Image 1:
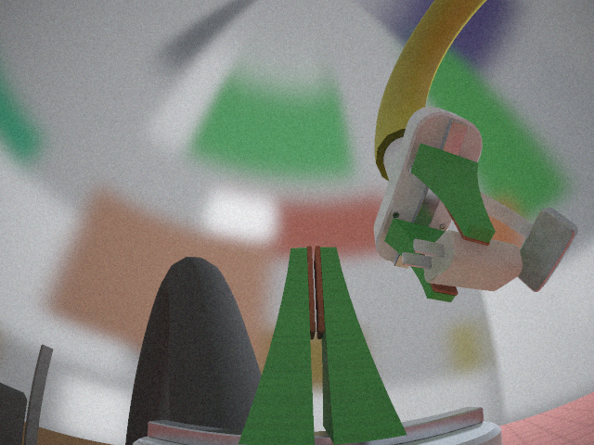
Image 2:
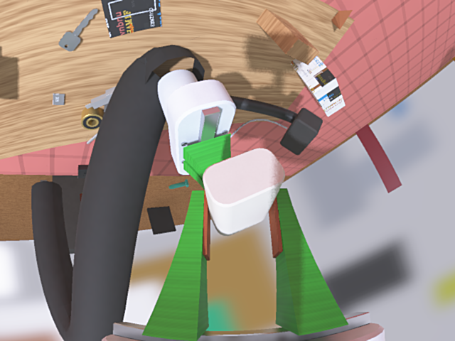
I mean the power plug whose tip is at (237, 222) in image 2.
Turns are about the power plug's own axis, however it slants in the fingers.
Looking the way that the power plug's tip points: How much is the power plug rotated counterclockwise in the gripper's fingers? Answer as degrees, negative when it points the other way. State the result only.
23.7
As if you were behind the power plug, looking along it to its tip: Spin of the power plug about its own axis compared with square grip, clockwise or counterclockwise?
counterclockwise
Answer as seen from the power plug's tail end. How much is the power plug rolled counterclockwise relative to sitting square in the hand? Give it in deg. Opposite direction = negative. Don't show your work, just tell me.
23.7
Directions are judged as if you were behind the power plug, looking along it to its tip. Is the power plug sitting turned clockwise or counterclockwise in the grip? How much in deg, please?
counterclockwise, 23.7°
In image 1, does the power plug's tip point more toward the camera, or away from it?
toward
